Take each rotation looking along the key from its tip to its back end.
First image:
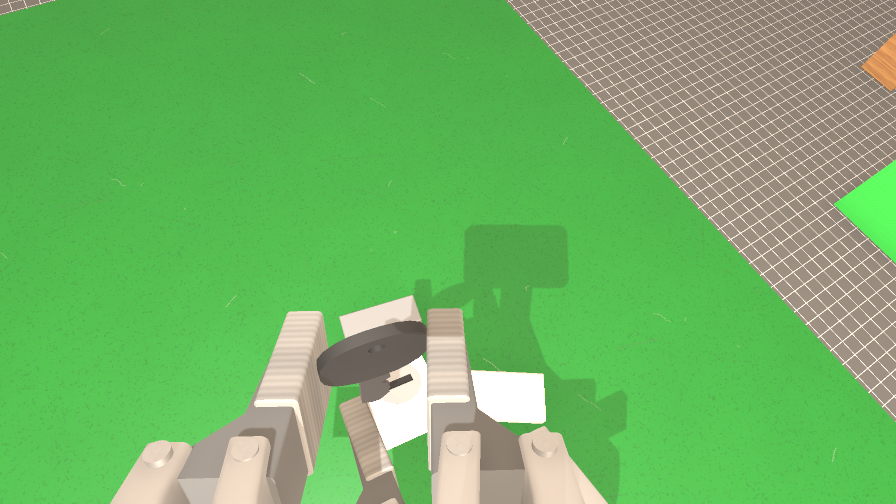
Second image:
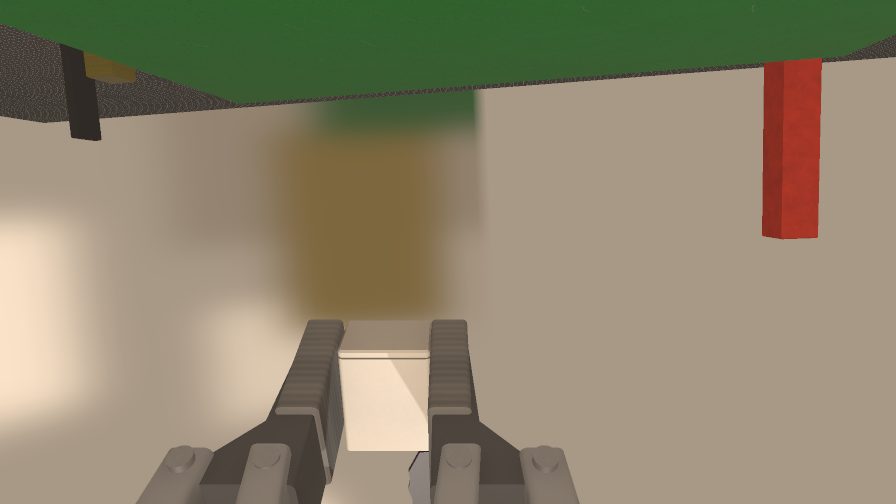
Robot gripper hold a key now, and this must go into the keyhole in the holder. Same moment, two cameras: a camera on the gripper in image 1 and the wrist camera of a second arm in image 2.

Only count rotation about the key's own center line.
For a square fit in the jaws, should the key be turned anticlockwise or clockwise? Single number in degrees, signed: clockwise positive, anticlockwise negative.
-19.6

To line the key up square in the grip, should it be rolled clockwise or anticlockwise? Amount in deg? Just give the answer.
19.6° anticlockwise
